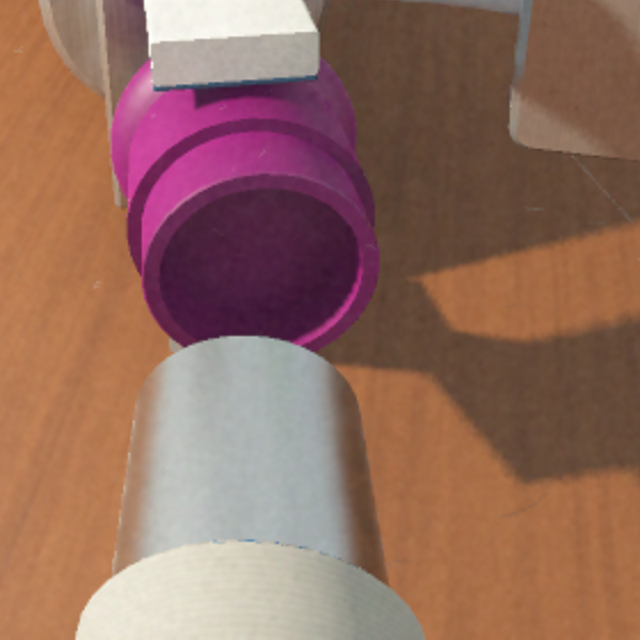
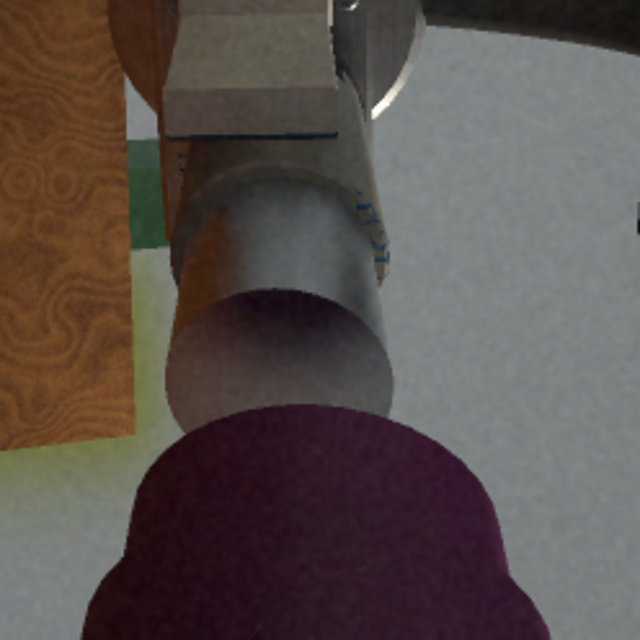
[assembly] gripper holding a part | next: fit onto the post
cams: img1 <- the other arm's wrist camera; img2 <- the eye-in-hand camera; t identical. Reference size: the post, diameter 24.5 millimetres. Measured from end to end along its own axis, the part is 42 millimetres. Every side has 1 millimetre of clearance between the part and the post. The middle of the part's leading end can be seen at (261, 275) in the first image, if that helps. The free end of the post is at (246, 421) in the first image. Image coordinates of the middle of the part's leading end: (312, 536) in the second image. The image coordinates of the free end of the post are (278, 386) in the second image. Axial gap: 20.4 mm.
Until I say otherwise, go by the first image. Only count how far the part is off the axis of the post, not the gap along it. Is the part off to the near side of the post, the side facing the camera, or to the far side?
near
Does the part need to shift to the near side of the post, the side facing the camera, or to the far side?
far
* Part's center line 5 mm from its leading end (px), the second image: (313, 595)
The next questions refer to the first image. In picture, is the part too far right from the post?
Yes
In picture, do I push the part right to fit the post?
No
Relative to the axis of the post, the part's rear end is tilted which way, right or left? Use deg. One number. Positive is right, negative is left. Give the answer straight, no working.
-6
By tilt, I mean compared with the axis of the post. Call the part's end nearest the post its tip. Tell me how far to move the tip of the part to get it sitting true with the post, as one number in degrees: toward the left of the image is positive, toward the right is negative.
6°
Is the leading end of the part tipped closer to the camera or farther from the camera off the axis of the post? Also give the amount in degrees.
1° closer
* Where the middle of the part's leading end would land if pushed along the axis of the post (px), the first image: (266, 401)
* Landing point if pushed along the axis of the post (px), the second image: (306, 370)
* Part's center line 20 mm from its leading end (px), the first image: (243, 191)
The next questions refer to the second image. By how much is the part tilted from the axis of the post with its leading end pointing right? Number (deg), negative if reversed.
1
